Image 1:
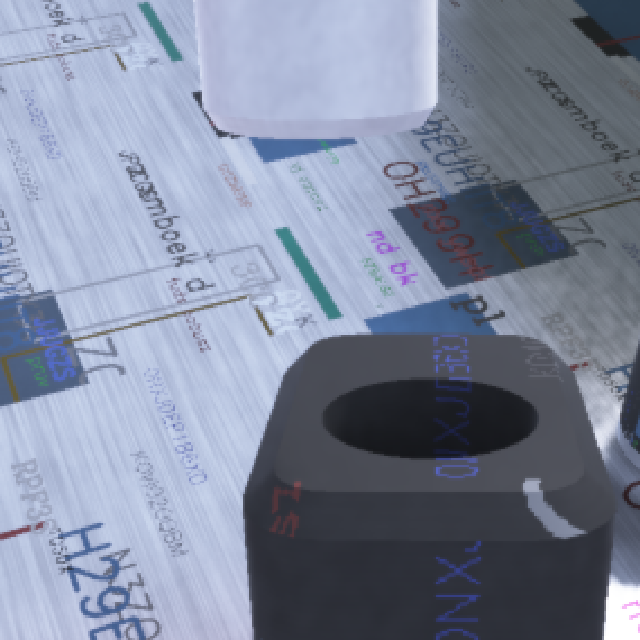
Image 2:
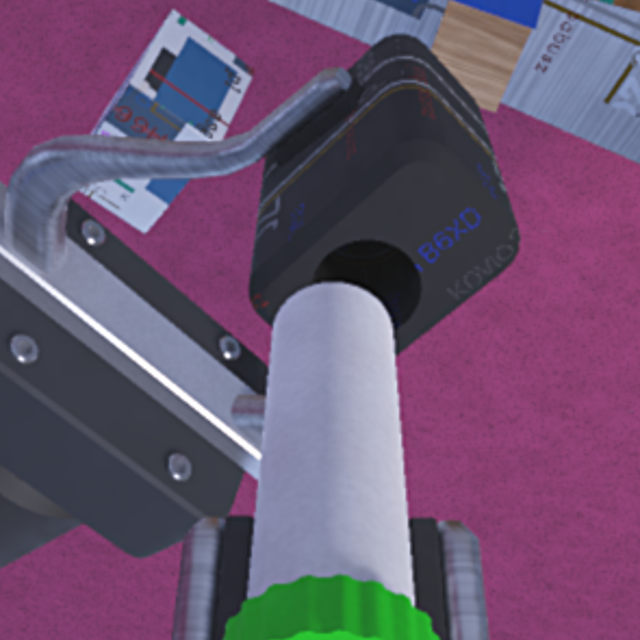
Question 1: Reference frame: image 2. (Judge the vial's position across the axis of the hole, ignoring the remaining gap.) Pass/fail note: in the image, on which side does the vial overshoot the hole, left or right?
Left

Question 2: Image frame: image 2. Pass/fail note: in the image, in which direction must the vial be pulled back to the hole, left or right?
Right

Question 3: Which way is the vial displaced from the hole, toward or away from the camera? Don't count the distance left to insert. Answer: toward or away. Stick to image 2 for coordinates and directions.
toward
